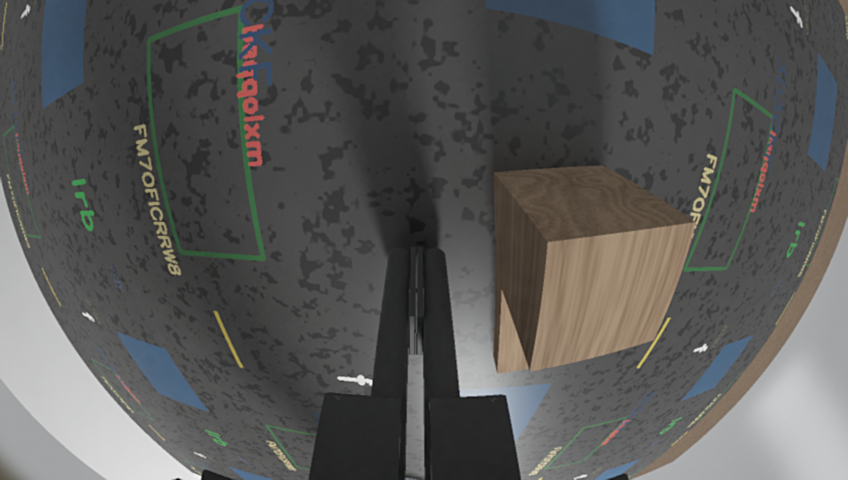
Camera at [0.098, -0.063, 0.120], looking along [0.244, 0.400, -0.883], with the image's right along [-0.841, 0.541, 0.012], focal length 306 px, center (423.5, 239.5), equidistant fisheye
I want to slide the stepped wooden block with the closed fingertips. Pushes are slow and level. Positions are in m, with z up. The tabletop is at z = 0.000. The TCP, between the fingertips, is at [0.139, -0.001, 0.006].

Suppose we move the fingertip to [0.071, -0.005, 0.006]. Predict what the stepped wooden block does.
It slides, and turns clockwise by about 30° (seen from above).
